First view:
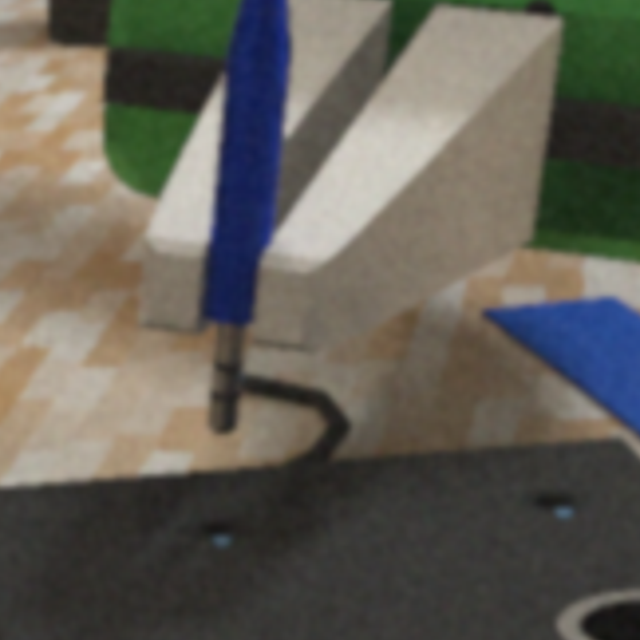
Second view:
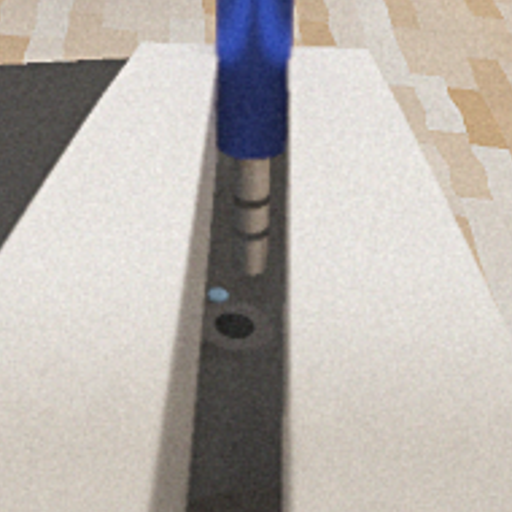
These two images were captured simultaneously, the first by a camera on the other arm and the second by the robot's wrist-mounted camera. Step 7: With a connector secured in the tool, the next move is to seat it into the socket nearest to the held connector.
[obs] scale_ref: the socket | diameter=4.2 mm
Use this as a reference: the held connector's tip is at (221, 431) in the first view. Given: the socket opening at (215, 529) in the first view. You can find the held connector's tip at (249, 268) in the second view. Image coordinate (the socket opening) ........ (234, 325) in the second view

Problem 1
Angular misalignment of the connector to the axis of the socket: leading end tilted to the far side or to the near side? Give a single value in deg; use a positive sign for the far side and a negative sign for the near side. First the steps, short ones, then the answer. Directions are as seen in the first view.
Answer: If it were straight, the connector would be seen about 72° from end-on
It's seen about 71° from end-on
Its top leans 72 - 71 = 1° to the near side, so its leading end points to the far side
Final answer: 1
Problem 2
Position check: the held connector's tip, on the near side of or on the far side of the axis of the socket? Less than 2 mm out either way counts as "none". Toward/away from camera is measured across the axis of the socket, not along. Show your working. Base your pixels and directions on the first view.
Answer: The first view: leading end at (221, 431), socket at (215, 529)
The second view: leading end at (249, 268), socket at (234, 325)
Let g be the gap along the axis, d the offset away from the first view's camera, and s the offset to the right in the first view
s ≈ 1.0 mm
In the first view it looks 11.4 mm out along the axis: 0.94 g + 0.34 d = 11.4
In the second view it looks 5.4 mm out along the axis: 0.81 g - 0.56 d - 0.18 s = 5.4
Solving: g = 10.3 mm, d = 5.0 mm
Final answer: far side
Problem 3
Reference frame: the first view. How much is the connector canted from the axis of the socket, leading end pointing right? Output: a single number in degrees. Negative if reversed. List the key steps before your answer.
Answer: Leading end at (221, 431)
30 mm back along its center line: (247, 178)
If it were straight, that would be at (216, 176)
The difference has a component of 31.0 px right
At about 9.03 px/mm, that's 31.0 / 9.03 = 3.4 mm
Its top leans asin(3.4 / 30) = 7° that way, so its leading end points left
Final answer: -7
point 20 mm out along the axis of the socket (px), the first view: (211, 363)
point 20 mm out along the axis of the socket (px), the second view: (261, 155)
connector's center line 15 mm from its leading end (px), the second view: (252, 131)
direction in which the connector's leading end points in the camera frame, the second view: [-0.02, 0.94, 0.34]
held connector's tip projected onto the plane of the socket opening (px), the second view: (235, 357)
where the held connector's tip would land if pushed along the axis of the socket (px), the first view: (223, 514)
